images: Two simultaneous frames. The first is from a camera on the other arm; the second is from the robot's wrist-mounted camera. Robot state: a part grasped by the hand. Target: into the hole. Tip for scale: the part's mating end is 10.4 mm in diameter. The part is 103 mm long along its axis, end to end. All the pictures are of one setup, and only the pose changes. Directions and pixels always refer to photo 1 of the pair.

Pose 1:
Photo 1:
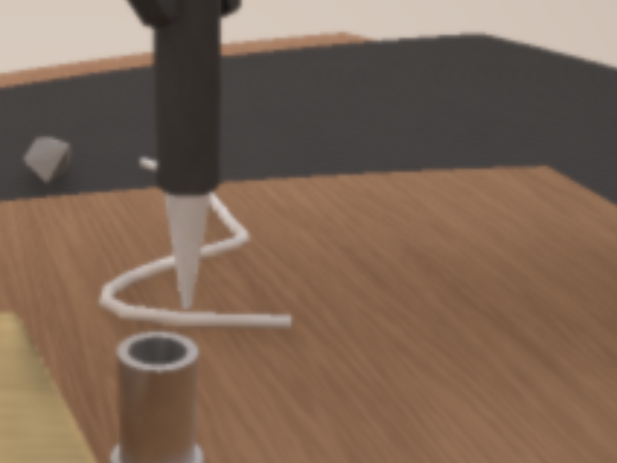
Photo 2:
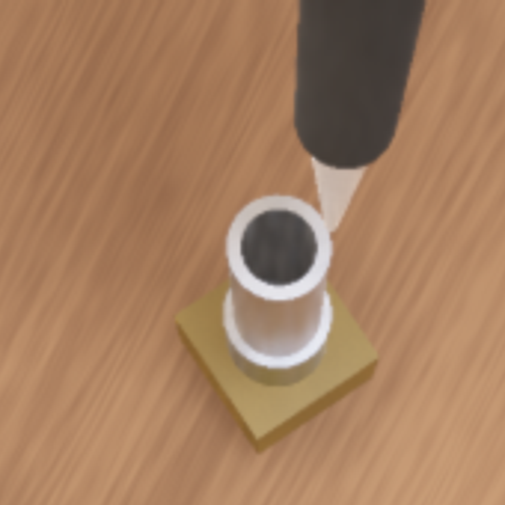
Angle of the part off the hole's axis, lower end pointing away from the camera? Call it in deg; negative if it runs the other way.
0.0

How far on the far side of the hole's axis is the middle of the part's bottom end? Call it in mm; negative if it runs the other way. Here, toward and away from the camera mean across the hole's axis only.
5.4

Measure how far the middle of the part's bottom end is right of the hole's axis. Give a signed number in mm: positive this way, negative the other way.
6.5

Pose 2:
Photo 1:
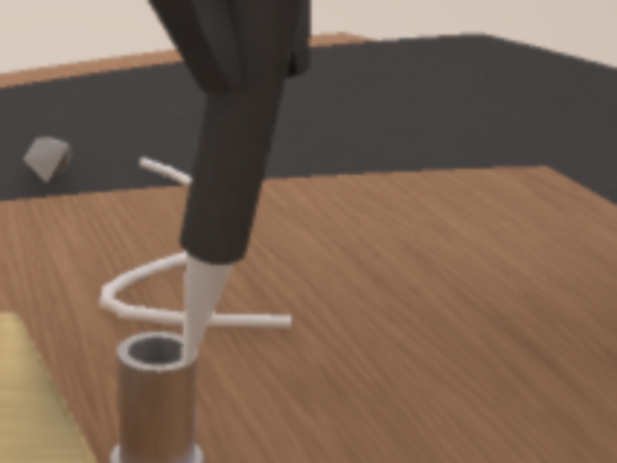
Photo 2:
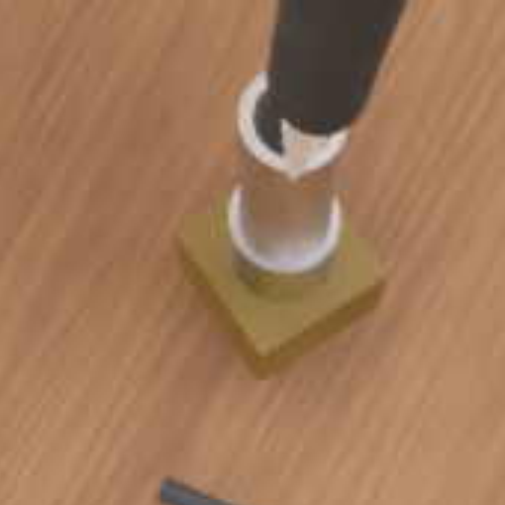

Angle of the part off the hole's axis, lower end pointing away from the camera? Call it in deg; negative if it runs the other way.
6.0

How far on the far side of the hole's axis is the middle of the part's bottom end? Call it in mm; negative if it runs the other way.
-7.5

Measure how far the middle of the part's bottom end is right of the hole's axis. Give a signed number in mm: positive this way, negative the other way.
6.4

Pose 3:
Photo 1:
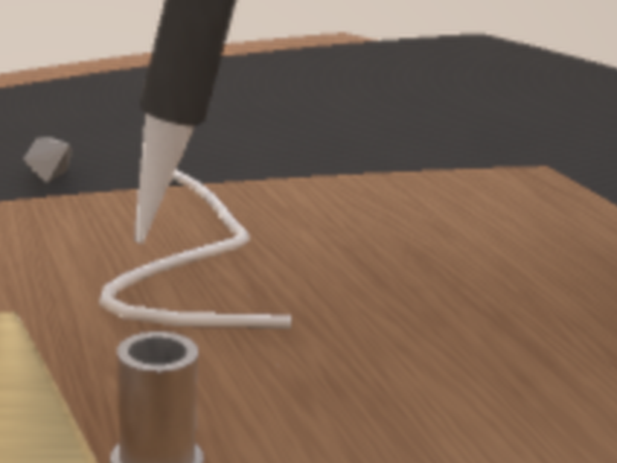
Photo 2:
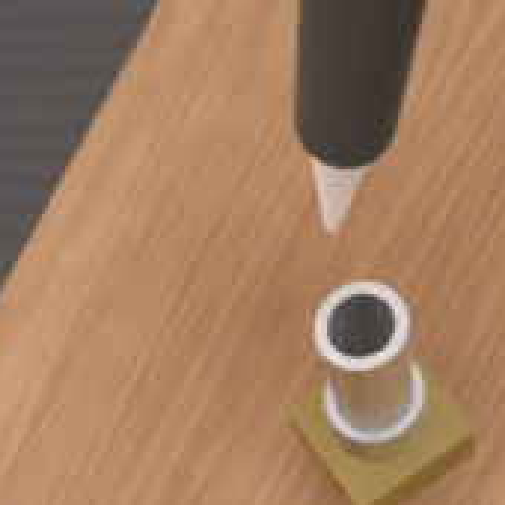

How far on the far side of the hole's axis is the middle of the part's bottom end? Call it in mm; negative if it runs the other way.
1.0

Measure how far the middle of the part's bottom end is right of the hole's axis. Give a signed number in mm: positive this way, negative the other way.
-3.9

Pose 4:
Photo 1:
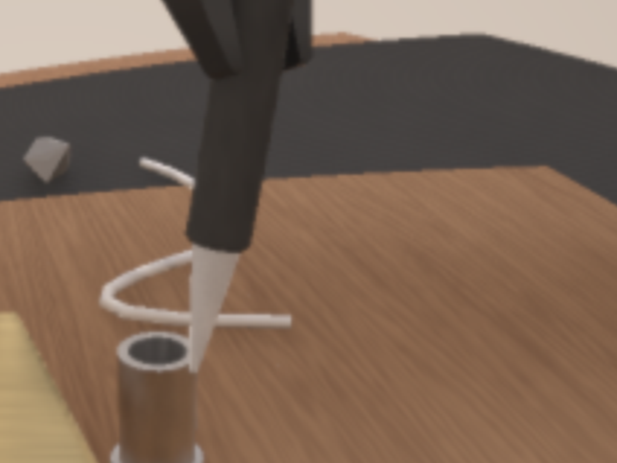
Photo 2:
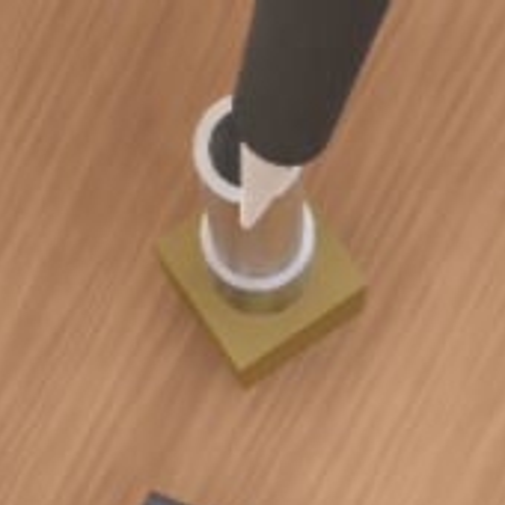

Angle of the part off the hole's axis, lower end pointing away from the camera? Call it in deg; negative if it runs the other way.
-8.8

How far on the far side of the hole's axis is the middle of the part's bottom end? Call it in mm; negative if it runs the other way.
-9.4

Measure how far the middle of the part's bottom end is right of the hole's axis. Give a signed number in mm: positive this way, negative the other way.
7.9

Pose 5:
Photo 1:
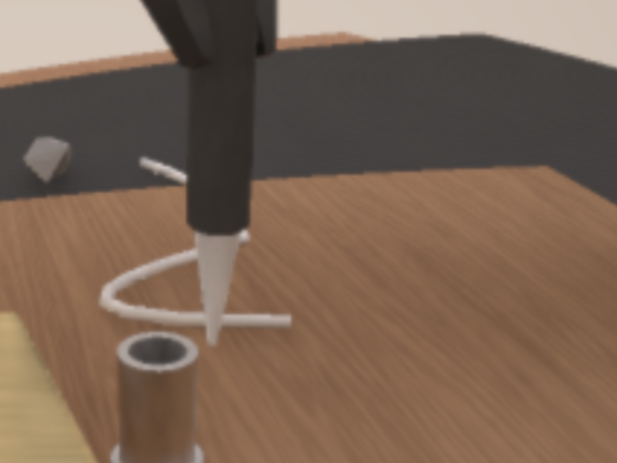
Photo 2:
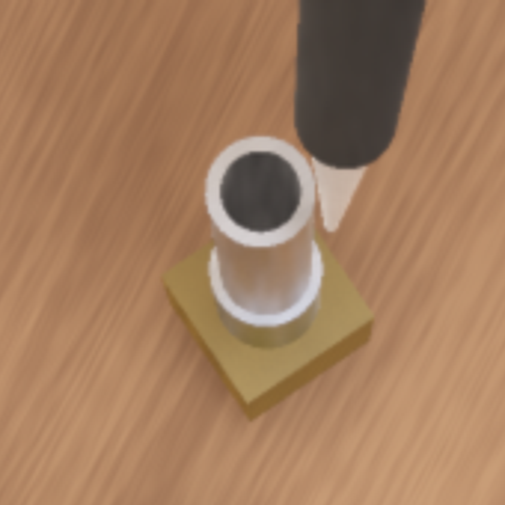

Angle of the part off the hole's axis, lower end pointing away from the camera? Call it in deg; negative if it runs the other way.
-1.1

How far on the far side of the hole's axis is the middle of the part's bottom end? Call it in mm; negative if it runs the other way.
3.6

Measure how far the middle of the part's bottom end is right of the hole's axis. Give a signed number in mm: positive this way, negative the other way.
12.3

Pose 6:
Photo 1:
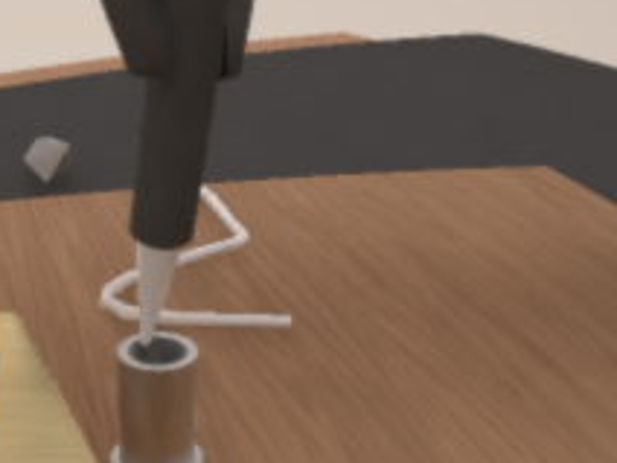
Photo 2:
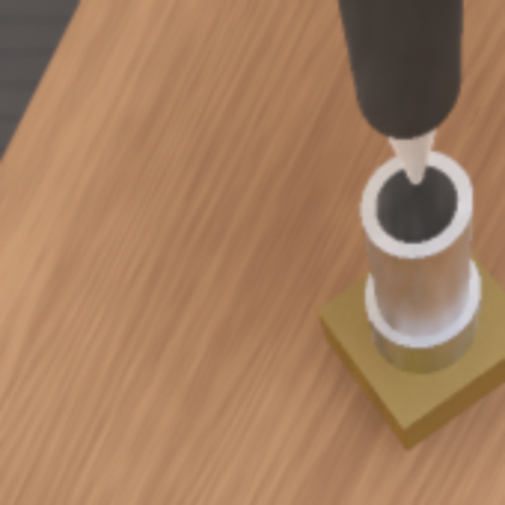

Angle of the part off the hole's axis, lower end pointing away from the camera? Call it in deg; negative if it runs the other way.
8.4

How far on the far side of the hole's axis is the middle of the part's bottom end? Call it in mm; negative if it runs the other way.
3.3

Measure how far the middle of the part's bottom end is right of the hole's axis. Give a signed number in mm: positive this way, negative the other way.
-2.8
